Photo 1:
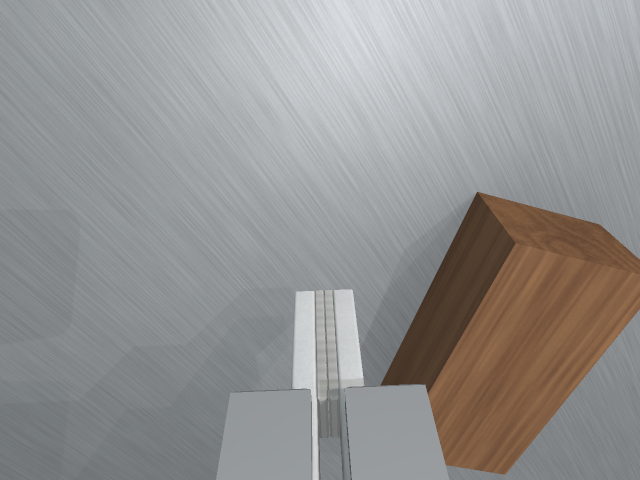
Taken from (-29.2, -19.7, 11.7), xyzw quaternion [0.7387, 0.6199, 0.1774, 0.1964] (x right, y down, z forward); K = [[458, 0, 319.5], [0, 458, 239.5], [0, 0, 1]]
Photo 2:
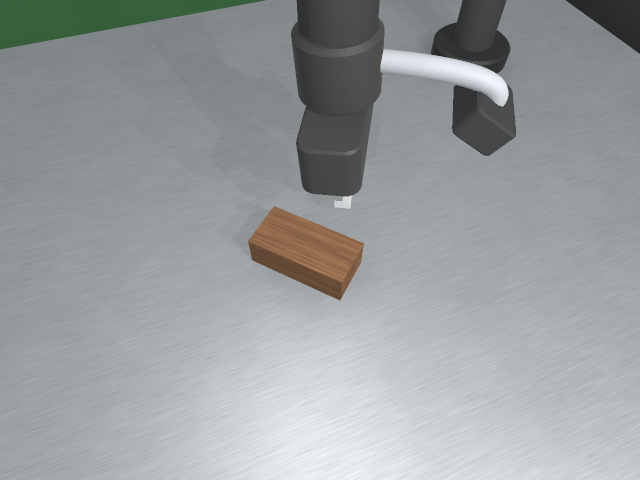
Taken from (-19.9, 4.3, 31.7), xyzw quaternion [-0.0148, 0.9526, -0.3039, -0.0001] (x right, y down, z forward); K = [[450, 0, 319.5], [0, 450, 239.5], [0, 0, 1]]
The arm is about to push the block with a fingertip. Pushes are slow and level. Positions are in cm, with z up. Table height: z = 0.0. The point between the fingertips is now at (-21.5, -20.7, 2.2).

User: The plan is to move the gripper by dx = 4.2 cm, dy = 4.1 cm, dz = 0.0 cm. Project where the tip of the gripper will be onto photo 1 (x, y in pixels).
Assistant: (480, 394)

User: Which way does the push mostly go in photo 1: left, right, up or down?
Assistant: right

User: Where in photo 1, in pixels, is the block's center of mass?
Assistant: (492, 344)

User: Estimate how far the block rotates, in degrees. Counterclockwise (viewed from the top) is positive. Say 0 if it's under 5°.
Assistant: 31
